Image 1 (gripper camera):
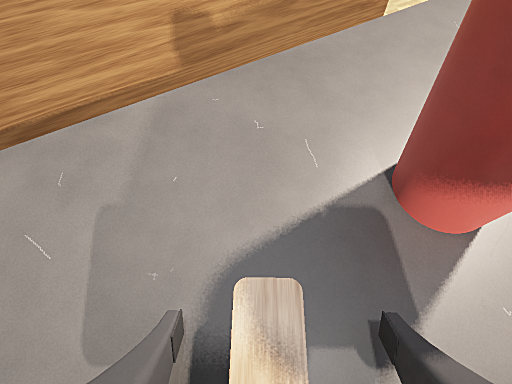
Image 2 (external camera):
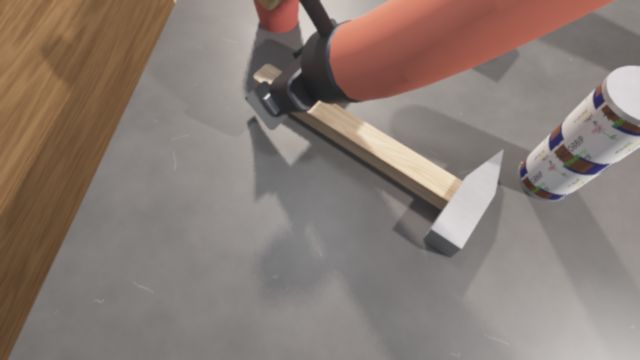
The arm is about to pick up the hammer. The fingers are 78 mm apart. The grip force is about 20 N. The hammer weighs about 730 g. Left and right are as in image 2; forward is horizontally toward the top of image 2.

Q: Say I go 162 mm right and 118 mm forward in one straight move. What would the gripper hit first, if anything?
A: The hammer
